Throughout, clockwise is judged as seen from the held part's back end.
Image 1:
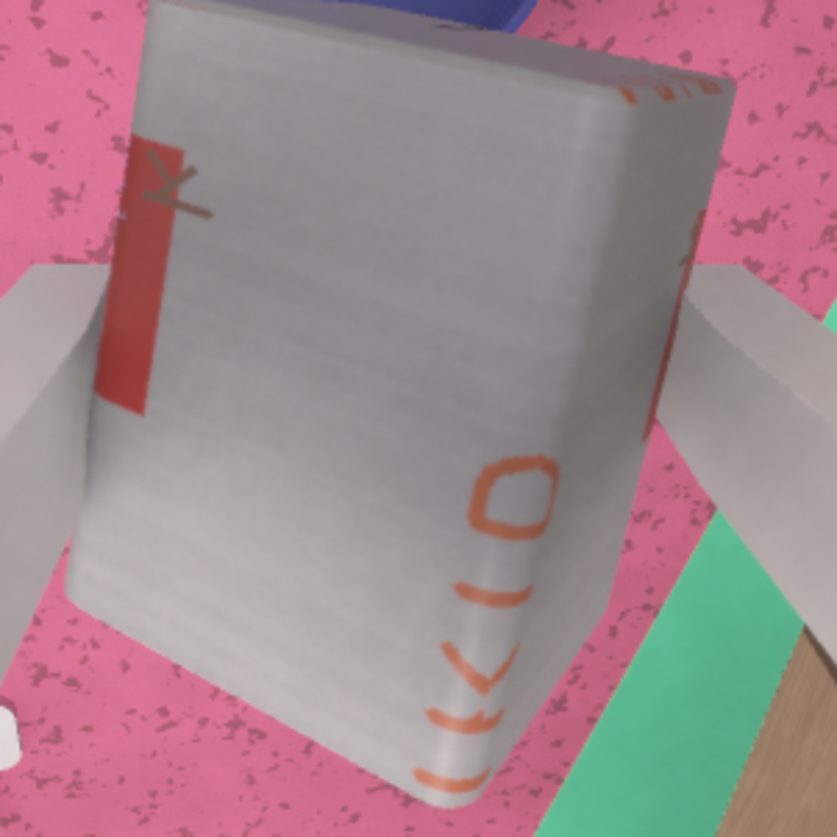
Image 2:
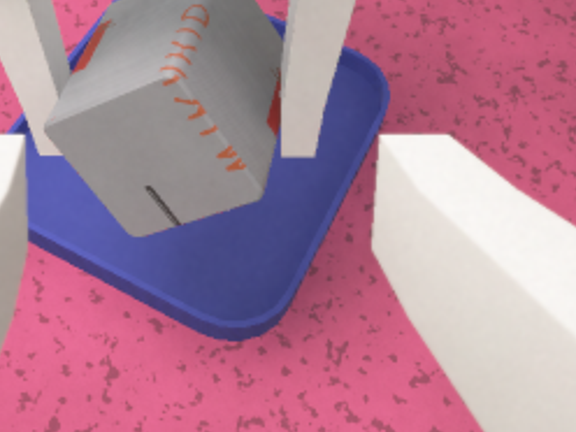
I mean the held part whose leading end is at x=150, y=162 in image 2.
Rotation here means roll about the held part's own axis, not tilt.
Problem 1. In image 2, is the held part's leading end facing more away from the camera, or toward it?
toward
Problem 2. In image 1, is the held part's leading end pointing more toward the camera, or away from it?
away
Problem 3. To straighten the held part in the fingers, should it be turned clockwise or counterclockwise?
counterclockwise
